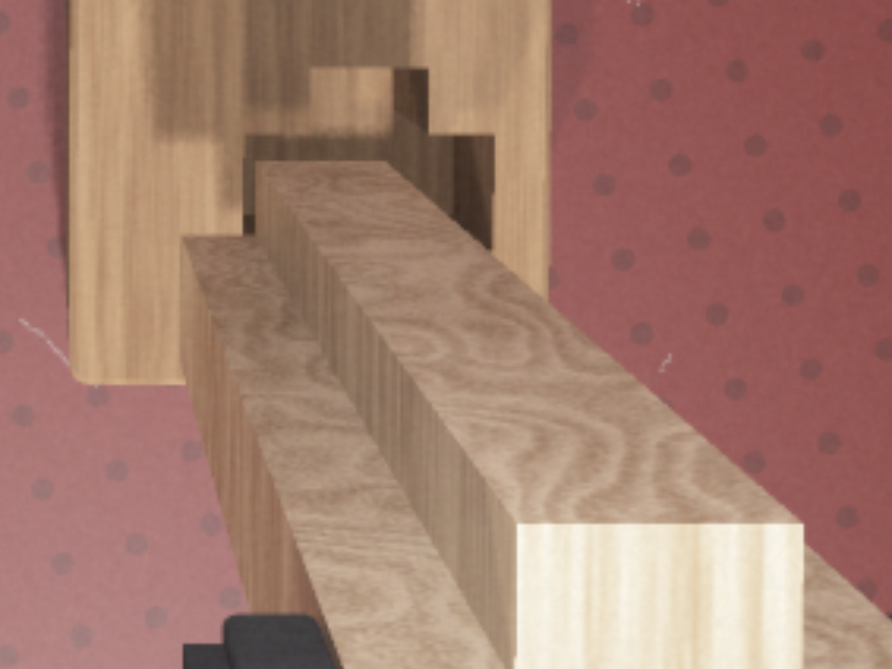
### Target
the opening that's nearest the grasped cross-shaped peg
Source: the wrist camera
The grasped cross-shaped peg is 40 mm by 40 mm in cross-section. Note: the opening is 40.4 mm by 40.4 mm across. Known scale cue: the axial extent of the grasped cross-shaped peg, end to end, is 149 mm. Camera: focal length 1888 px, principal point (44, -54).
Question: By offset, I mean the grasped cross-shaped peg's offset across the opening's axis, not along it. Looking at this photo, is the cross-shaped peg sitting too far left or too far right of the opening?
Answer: It's sitting too far left.
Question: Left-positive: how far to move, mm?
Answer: -12.6 mm
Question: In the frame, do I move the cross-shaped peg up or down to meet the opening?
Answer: up
